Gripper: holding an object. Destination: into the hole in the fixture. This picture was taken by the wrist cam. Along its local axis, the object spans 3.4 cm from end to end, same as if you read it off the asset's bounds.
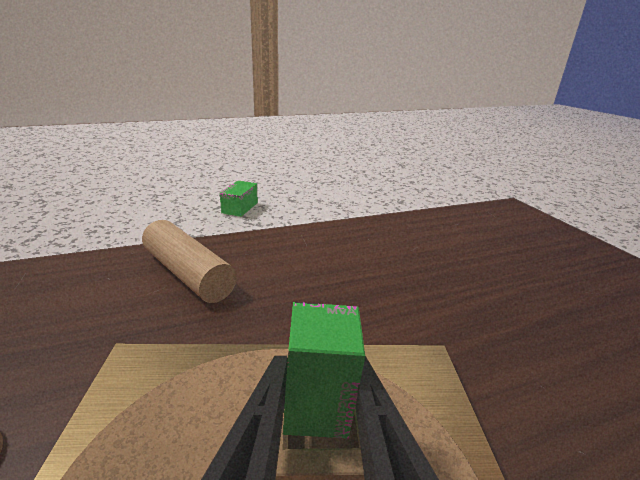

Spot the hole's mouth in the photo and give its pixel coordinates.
(322, 413)

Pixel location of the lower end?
(315, 408)

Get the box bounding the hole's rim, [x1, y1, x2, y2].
[287, 386, 359, 445]

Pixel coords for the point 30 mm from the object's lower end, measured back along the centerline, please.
(325, 335)

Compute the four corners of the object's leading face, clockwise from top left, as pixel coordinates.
(288, 383), (343, 387), (346, 437), (284, 434)

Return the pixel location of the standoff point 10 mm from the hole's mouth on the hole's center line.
(323, 391)

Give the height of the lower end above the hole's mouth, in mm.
0.6 mm

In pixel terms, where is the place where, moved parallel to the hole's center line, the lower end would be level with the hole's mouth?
(315, 410)

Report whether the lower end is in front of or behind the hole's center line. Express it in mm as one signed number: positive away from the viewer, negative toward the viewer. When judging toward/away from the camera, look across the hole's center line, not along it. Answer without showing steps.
1.0

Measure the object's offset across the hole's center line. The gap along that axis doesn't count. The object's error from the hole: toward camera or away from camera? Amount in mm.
Away from camera, 1.0 mm.

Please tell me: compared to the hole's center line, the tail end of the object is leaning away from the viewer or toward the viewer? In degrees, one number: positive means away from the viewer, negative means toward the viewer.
0

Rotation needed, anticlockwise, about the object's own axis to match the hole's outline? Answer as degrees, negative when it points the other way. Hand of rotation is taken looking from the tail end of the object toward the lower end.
2

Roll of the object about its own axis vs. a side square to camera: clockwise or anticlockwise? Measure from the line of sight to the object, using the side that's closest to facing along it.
Anticlockwise

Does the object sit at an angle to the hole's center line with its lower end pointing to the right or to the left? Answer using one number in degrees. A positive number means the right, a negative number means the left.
-3

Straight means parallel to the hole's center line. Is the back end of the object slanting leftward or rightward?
It slants rightward.

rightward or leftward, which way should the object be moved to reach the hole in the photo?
rightward

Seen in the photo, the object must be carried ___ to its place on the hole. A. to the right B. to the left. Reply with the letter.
A
